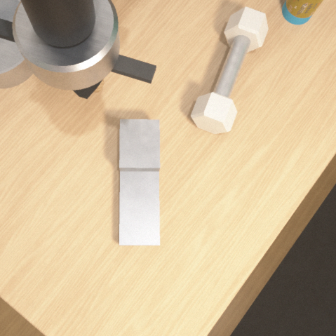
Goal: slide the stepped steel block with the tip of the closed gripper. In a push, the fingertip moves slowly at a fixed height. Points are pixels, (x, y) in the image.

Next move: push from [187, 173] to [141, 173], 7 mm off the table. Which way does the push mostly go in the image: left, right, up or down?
left

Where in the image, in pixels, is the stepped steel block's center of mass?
[139, 172]

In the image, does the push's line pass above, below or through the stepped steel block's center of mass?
Through it

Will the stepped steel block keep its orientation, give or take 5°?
Yes.
